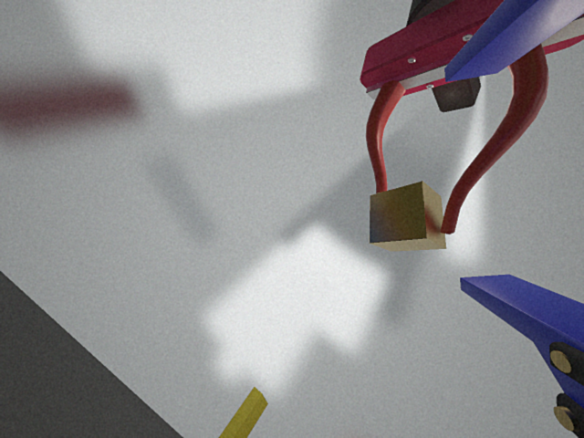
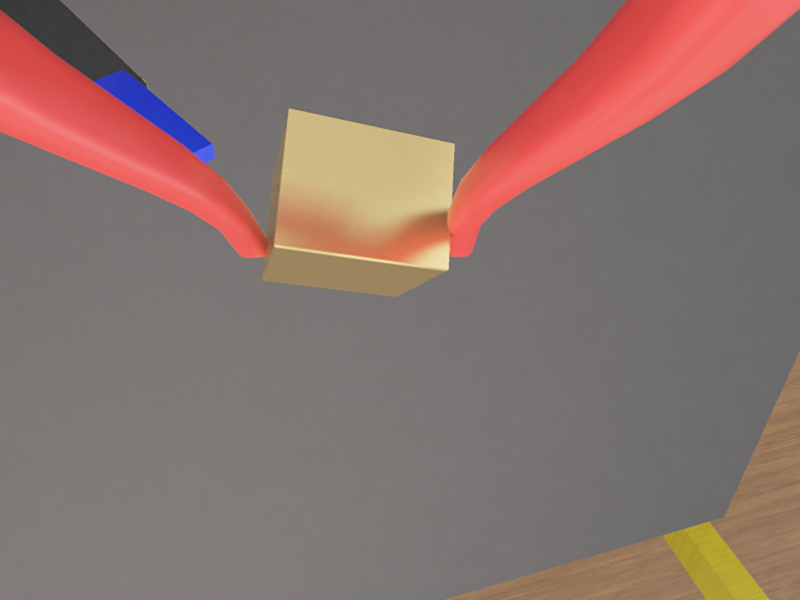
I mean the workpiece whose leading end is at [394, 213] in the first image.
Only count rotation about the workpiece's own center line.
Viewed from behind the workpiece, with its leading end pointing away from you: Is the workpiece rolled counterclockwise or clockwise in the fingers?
clockwise
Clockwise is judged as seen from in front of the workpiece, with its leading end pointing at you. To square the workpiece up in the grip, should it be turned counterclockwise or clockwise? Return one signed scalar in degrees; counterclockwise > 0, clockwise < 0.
-18
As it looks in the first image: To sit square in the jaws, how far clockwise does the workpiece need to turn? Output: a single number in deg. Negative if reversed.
+18
